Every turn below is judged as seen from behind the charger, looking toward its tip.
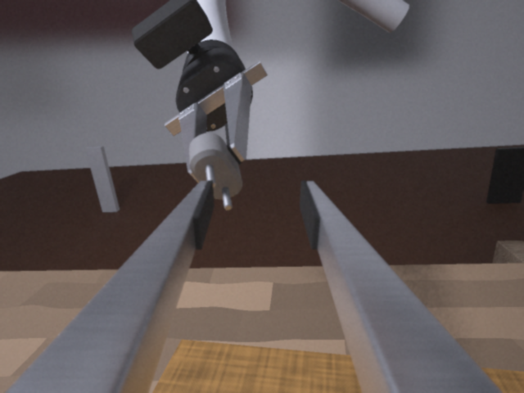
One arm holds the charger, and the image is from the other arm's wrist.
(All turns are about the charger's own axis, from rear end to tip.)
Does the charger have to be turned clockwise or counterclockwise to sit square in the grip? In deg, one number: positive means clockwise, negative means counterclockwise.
6
